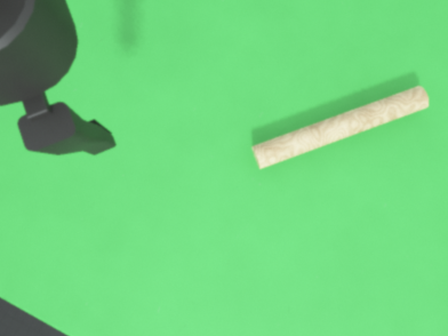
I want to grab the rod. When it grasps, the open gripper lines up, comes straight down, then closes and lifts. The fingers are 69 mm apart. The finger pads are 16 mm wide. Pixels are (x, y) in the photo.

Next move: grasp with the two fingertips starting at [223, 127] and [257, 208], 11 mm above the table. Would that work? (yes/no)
no
